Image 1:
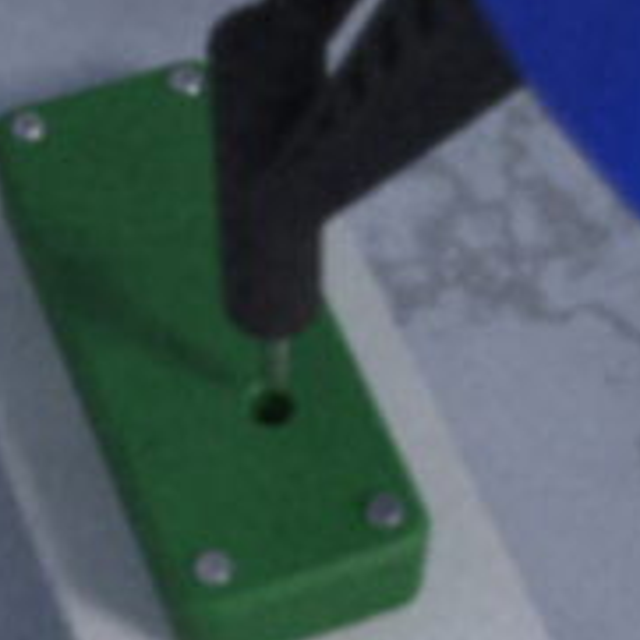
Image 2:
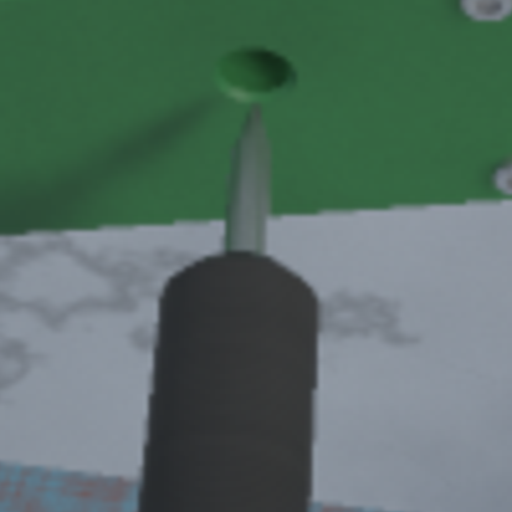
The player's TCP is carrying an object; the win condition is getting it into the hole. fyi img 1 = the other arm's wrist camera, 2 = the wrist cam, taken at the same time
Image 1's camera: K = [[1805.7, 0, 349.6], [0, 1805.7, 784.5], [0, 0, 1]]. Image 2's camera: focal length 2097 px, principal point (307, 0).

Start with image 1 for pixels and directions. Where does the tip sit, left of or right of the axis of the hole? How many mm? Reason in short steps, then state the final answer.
Tip at (273, 391), hole at (270, 404)
Gap along the axis ≈ 3.1 mm
Pushed straight in, it lands at (273, 406)
Its miss has a component of 2.9 px right
Scale that way ≈ 8.19 px/mm
Offset = 2.9 / 8.19 = 0.4 mm
=> Right, 0.4 mm

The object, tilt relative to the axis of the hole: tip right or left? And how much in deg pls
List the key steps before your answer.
Tip at (273, 391)
50 mm back along its center line: (267, 90)
If it were straight, that would be at (267, 90)
The difference has a component of 0.0 px left
At about 10.56 px/mm, that's 0.0 / 10.56 = 0.0 mm
Its back end leans asin(0.0 / 50) = 0° that way
=> 0 degrees
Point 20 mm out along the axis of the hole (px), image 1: (268, 304)
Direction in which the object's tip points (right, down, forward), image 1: [-0.03, 0.37, 0.93]
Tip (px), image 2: (255, 104)
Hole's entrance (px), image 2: (254, 76)
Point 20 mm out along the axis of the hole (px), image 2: (237, 291)
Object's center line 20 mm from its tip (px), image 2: (238, 326)
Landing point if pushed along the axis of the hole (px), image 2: (257, 73)
